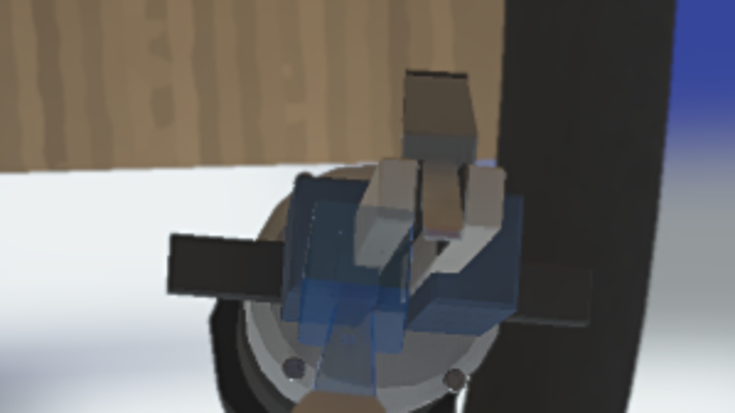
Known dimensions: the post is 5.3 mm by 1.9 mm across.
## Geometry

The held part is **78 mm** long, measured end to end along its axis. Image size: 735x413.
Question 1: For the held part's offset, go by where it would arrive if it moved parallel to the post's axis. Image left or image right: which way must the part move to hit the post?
Image right
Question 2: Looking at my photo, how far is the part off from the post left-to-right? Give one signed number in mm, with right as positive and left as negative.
-10.6 mm
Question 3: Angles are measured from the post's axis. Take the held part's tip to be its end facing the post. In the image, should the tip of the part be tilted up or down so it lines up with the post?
down
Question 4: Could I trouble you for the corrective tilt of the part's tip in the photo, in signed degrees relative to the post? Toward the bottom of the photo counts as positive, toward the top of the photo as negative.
+15°
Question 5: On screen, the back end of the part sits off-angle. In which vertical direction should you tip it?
Up
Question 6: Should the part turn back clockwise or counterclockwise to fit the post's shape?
counterclockwise
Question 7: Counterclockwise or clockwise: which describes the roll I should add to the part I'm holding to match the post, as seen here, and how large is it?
Counterclockwise, 3°.
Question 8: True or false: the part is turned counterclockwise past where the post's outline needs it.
False
